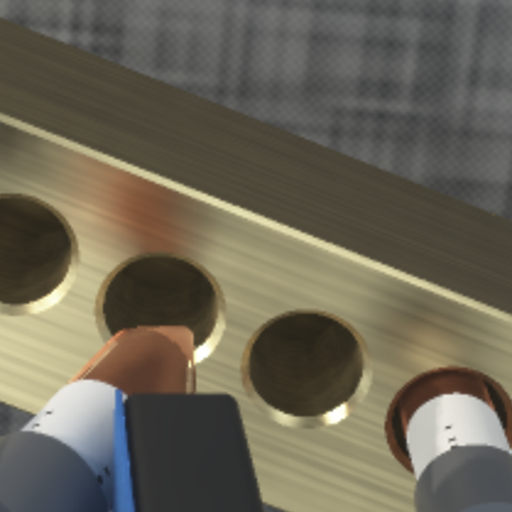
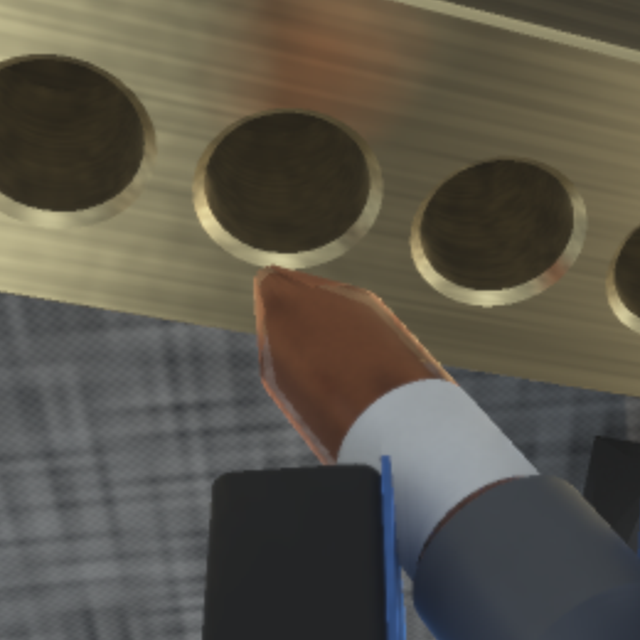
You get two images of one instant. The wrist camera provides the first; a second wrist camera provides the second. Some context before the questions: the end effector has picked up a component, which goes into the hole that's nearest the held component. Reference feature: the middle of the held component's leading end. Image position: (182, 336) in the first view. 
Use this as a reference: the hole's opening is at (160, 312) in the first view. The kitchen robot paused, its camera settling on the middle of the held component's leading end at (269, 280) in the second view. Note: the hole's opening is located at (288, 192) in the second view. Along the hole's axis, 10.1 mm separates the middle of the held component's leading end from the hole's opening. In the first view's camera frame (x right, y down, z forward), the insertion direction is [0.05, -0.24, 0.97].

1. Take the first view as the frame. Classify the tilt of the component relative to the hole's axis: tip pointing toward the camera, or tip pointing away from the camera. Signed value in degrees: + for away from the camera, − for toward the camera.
+1
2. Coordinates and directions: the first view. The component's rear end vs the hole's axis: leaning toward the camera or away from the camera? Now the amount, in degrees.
Toward, 1°
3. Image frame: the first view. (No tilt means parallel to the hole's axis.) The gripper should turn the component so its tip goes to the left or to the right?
So the tip goes to the left.
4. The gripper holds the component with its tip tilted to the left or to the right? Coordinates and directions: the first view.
The tip is tilted to the right.
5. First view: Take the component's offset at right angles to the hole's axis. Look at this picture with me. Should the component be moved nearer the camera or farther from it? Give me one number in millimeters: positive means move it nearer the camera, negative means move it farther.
-1.9 mm
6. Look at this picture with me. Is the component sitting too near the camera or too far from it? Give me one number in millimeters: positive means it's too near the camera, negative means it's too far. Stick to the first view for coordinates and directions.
+1.9 mm
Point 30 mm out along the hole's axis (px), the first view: (158, 438)
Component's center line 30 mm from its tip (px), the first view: (76, 457)
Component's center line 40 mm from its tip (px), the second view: (512, 571)
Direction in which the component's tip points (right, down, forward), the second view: [-0.53, -0.61, 0.59]
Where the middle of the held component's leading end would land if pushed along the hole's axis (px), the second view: (261, 213)
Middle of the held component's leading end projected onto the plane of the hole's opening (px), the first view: (181, 299)
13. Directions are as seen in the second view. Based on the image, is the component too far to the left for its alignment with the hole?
Yes
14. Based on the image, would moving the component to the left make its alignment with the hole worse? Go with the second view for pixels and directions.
Yes
